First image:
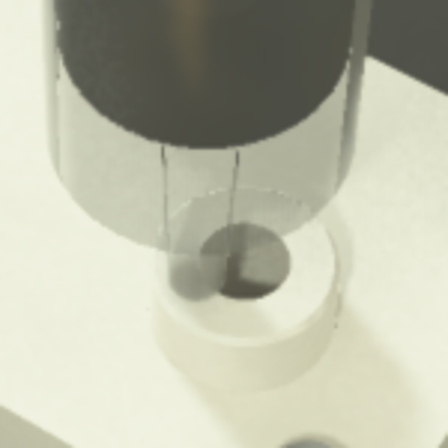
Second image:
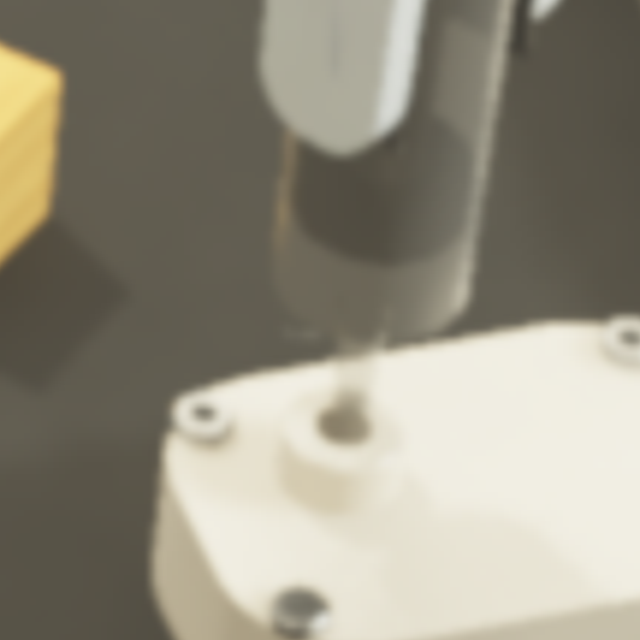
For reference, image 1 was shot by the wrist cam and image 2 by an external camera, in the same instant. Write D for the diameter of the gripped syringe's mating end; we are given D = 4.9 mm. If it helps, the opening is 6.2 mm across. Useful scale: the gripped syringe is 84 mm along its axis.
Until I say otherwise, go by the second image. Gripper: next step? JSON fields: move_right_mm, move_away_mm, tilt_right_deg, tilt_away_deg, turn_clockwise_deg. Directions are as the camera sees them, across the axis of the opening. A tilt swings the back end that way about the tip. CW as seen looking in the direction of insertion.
{"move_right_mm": -0.5, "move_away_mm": -3.5, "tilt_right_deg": 0, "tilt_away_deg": 0, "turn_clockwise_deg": 0}
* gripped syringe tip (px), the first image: [196, 276]
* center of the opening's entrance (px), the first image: [244, 261]
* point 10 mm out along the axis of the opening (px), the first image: [248, 173]
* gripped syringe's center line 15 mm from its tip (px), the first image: [200, 142]
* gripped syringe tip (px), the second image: [352, 402]
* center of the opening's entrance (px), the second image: [343, 426]
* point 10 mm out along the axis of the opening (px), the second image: [354, 351]
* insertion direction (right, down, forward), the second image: [-0.05, 0.77, 0.64]
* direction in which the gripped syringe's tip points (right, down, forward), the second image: [-0.05, 0.76, 0.65]
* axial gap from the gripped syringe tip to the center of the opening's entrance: 0 mm
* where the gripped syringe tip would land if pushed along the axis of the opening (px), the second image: [351, 403]
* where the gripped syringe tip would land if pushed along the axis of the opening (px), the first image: [196, 277]
